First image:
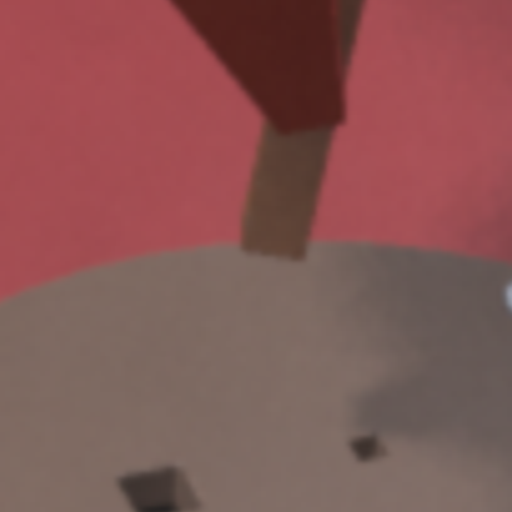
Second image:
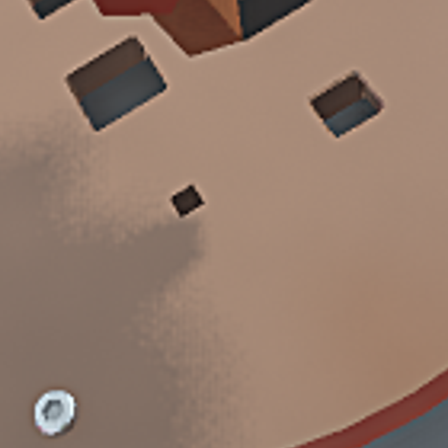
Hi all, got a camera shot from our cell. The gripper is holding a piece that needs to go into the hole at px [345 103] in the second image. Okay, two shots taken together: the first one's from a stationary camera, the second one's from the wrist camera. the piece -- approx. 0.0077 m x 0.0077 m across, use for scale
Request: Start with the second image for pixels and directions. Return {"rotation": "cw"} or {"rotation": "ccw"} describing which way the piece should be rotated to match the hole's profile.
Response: {"rotation": "ccw"}

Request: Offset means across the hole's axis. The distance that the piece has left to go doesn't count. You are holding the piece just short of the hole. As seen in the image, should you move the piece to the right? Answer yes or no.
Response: Yes

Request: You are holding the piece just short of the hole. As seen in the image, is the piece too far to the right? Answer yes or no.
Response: No

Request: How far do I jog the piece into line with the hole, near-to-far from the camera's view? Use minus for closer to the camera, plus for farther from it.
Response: +5.4 mm

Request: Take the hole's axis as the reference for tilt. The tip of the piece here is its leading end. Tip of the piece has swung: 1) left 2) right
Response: 2

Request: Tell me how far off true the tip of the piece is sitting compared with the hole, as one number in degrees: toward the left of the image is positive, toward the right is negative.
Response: -7.6°

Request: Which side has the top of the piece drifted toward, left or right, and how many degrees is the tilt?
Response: Left, 7.6°
